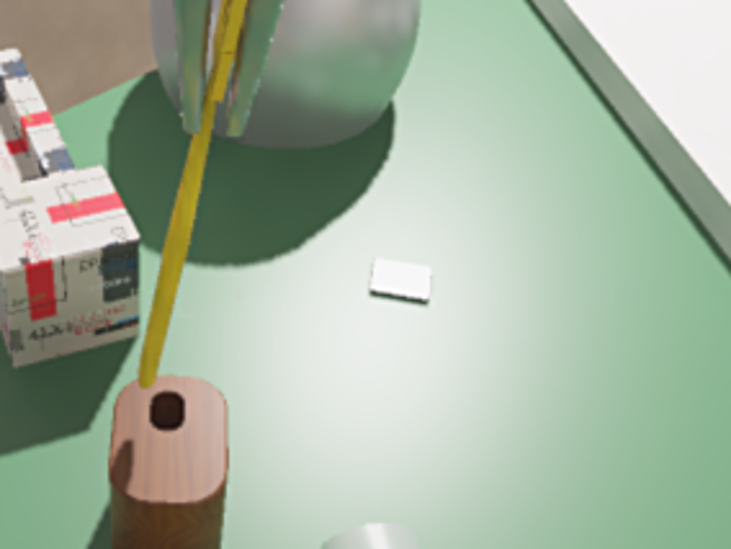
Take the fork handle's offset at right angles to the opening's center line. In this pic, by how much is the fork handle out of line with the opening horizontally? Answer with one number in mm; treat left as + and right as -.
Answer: +5.8 mm
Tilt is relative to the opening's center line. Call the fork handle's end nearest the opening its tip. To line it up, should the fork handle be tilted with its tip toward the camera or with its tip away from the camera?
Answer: Tilt it 4° with its tip toward the camera.
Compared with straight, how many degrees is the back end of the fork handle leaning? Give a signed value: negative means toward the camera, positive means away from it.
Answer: -4°
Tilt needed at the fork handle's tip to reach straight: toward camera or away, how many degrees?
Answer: Toward, 4°
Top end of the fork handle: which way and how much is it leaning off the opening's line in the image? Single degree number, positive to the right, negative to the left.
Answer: 8°
